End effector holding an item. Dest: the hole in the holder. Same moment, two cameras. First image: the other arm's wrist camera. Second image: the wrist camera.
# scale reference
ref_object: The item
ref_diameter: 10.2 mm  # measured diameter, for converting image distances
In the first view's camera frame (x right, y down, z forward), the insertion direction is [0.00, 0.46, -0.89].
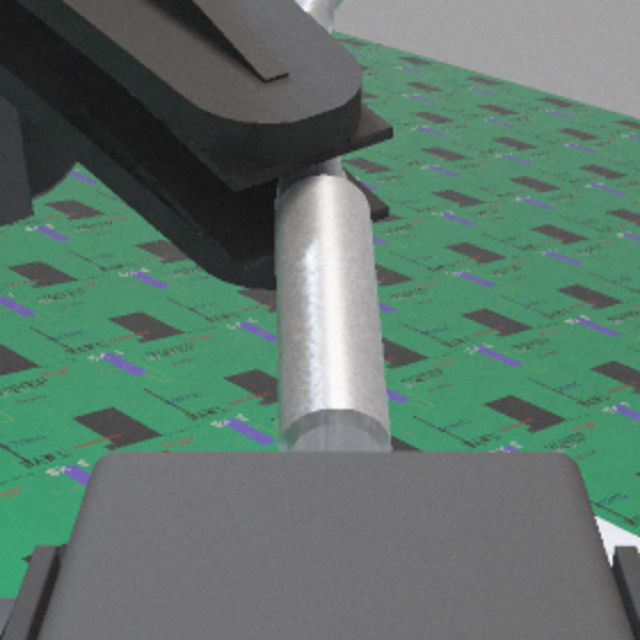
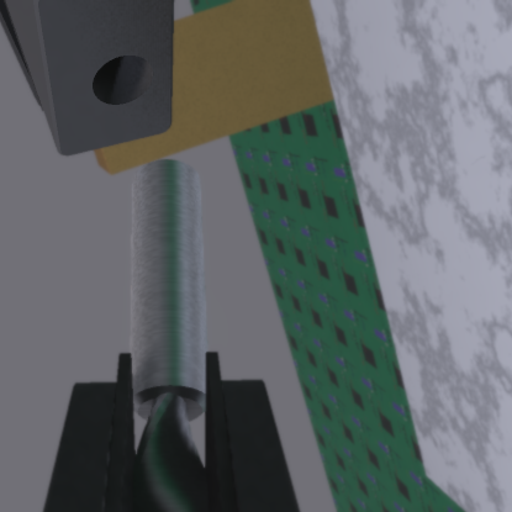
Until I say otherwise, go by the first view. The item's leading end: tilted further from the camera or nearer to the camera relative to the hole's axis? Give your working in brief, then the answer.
Leading end at (335,457)
50 mm back along its center line: (319,152)
If it were straight, that would be at (335,273)
The difference has a component of 127.0 px nearer to the camera
At about 8.41 px/mm, that's 127.0 / 8.41 = 15.1 mm
Its tail end leans asin(15.1 / 50) = 18° that way, so its leading end points further from the camera
Final answer: Further
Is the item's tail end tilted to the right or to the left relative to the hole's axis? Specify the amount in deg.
Left, 2°
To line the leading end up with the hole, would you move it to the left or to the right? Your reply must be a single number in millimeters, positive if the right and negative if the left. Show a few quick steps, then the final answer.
Leading end at (335,457), hole at (366,598)
Gap along the axis ≈ 23.6 mm
Pushed straight in, it lands at (335,595)
Its miss has a component of 31.3 px to the left
Scale that way ≈ 13.26 px/mm
Offset = 31.3 / 13.26 = 2.4 mm
Final answer: 2.4
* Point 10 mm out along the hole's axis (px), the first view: (364,534)
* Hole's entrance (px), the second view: (122,80)
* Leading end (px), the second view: (166,178)
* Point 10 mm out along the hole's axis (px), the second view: (140,123)
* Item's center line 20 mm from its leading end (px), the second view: (168,288)
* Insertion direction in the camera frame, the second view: [-0.32, -0.83, 0.45]
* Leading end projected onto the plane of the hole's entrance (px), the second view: (120,70)
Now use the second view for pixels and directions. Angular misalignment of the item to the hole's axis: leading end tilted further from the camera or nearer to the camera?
Further
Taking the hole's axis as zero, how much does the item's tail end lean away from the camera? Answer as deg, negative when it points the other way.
-7
